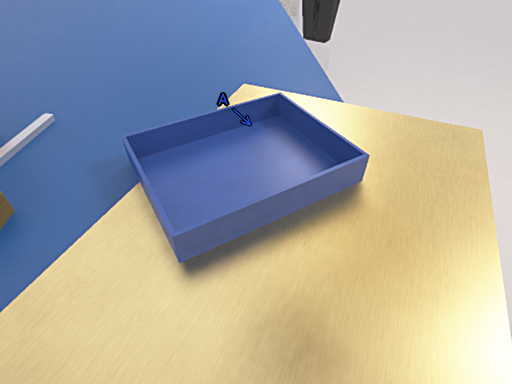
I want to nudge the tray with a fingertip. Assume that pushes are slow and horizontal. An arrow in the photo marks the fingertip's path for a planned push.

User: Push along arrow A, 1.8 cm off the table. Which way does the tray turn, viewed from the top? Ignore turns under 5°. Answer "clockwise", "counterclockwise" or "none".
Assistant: clockwise
